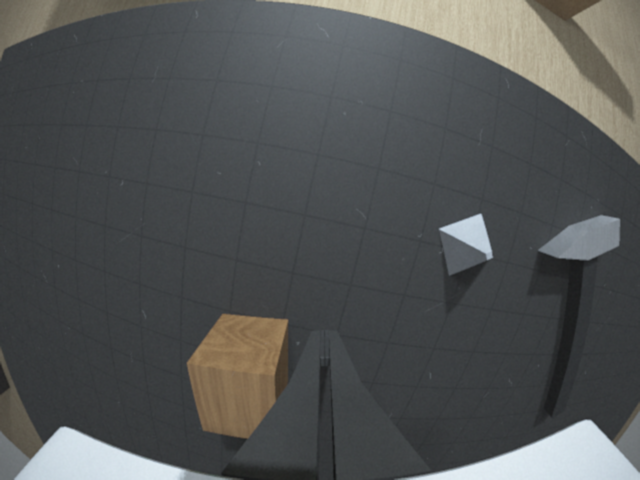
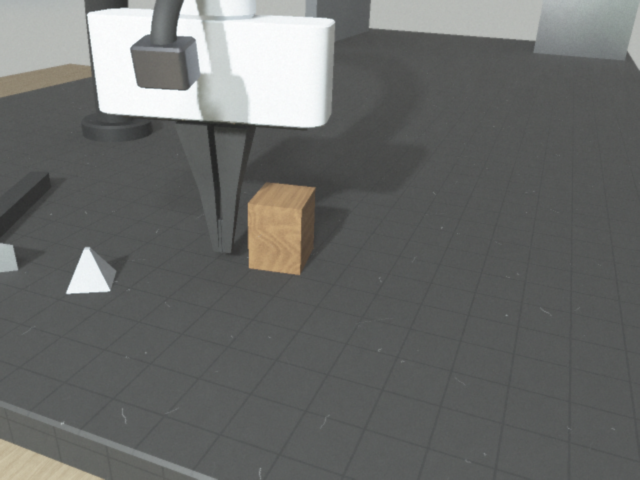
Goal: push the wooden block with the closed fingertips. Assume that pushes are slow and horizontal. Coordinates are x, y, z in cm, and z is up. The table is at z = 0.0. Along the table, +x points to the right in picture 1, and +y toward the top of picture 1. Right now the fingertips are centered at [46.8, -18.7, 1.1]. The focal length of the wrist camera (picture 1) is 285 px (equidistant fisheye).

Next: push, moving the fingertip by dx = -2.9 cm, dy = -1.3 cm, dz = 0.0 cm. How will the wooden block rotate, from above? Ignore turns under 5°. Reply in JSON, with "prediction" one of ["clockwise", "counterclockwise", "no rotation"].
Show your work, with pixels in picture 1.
The push goes from [324, 334] to [274, 351].
In picture 1, it goes mostly left.
The center of mass is at [246, 374]. Projected to the push's height, it's at [252, 358].
The push's line passes through the center of mass.
Pushing left, through the center of mass, slides it with almost no turn.
Answer: {"prediction": "no rotation"}

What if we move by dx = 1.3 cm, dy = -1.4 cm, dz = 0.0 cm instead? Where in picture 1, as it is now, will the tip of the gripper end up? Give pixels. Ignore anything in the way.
[345, 353]

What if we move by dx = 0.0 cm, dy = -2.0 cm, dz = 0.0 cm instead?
[324, 362]

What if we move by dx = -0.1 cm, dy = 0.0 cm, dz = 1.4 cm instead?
[322, 346]

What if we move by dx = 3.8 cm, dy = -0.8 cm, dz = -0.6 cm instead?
[387, 338]
